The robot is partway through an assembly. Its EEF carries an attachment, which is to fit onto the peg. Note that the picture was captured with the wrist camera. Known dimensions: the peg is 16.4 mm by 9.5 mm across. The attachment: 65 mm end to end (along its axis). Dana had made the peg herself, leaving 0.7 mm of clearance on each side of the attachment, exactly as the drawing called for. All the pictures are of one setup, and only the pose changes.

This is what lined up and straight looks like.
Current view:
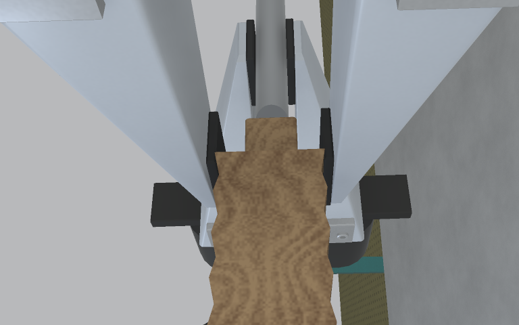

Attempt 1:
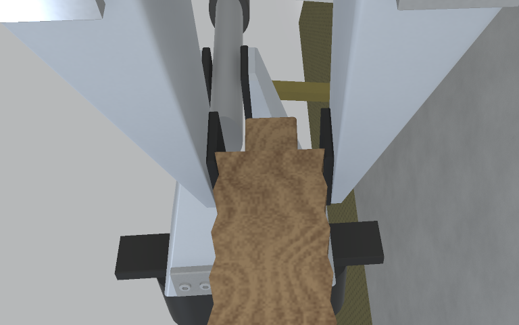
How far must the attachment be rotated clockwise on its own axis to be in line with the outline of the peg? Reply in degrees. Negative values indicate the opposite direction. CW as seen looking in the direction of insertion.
0
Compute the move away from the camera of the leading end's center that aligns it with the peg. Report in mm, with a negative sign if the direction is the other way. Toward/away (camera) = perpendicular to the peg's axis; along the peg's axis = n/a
2.1
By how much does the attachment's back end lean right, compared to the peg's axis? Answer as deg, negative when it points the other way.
-1
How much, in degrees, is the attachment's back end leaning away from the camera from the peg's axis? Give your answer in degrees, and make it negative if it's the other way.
11
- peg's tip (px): [225, 138]
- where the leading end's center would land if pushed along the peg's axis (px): [272, 132]

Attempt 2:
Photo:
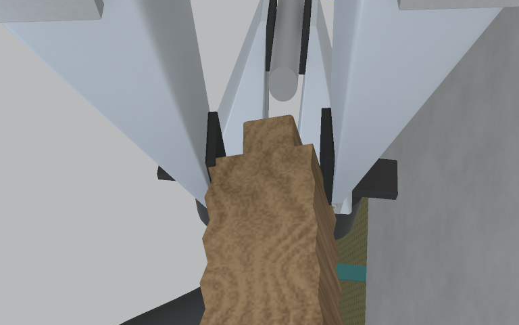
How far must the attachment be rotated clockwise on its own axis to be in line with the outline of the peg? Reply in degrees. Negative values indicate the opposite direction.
15
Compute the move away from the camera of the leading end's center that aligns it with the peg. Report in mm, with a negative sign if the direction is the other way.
10.4
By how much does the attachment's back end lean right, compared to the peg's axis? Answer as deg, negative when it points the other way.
5
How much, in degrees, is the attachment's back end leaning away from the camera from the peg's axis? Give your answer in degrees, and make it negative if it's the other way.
0
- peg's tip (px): [283, 84]
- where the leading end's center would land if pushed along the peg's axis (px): [284, 61]

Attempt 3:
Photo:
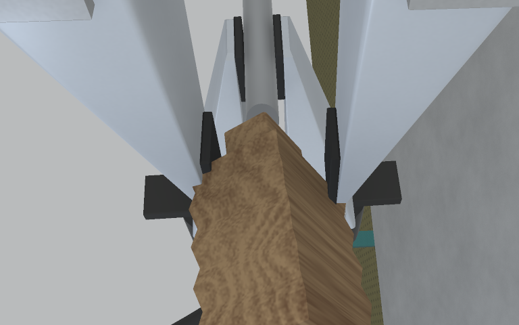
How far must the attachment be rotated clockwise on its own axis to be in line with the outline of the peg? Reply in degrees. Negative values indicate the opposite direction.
28
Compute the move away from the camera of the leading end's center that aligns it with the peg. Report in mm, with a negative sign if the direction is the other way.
0.2
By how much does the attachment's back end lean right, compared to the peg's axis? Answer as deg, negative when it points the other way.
5
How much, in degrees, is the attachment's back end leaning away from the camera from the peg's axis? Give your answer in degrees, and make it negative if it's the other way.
-8
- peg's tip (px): [262, 121]
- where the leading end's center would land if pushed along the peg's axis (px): [262, 121]
